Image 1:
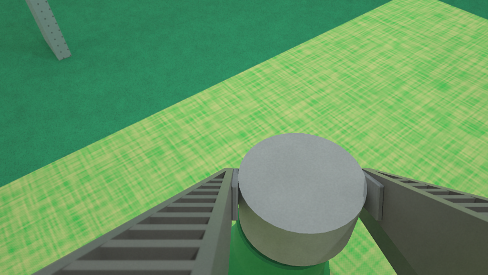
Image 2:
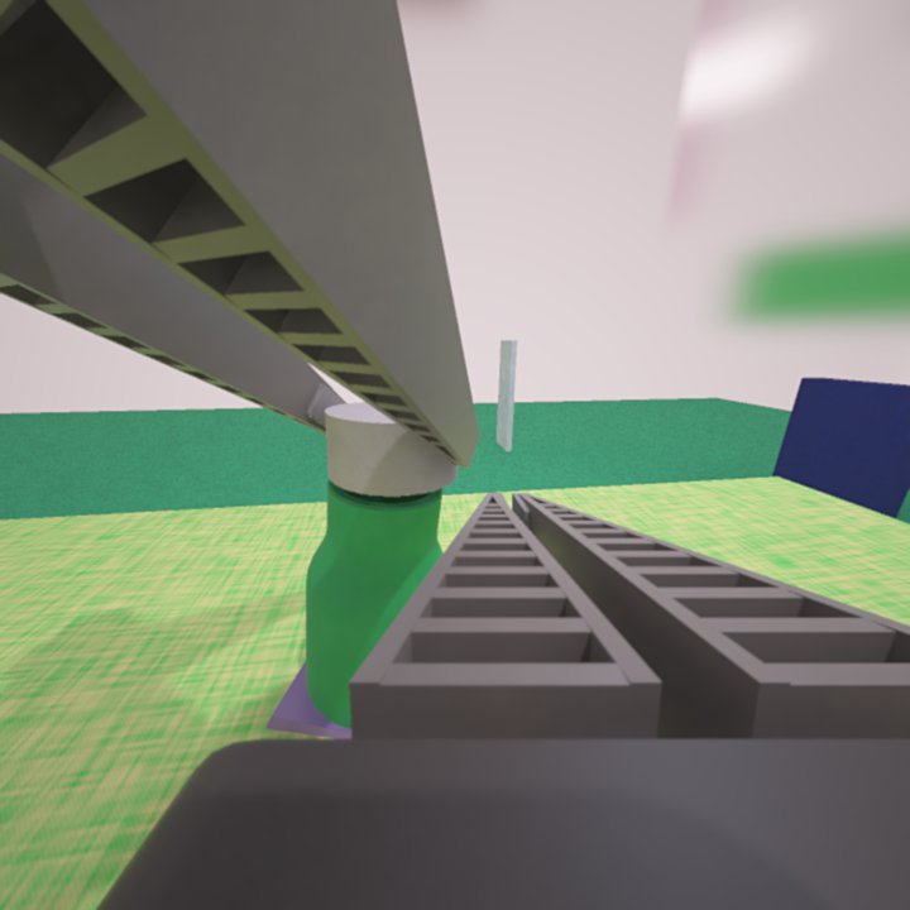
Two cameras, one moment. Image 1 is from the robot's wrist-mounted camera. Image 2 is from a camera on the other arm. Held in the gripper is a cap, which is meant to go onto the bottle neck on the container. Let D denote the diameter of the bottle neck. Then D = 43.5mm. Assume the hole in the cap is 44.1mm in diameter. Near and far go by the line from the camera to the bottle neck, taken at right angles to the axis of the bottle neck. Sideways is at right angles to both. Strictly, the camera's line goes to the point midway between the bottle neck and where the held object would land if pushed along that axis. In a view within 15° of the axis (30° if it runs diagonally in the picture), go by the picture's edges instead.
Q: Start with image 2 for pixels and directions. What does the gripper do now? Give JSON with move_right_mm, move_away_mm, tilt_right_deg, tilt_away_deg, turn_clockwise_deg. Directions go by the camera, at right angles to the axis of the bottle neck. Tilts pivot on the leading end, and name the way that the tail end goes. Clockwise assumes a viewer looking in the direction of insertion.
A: {"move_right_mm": -2.6, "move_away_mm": 0.8, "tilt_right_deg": 5, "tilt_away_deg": -3, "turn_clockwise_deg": 0}
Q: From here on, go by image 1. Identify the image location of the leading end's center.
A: (295, 212)
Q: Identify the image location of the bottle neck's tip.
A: (287, 219)
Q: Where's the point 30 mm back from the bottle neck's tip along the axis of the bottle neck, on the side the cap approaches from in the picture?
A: (302, 174)
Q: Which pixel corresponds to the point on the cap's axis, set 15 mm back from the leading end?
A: (299, 190)
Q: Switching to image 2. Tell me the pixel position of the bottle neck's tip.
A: (387, 482)
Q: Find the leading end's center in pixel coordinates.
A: (394, 472)
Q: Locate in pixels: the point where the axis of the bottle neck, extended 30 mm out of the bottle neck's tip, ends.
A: (393, 405)
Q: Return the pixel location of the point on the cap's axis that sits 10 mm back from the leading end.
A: (394, 446)
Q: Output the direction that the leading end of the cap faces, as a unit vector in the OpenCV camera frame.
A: [-0.05, 0.96, 0.29]
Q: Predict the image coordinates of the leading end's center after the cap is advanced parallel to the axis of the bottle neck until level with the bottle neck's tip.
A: (393, 483)
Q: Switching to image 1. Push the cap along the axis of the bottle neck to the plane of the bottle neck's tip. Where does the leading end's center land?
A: (293, 218)
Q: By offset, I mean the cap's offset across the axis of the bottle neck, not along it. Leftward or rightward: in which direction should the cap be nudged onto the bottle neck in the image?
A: Leftward
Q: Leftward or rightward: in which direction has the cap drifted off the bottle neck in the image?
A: Rightward
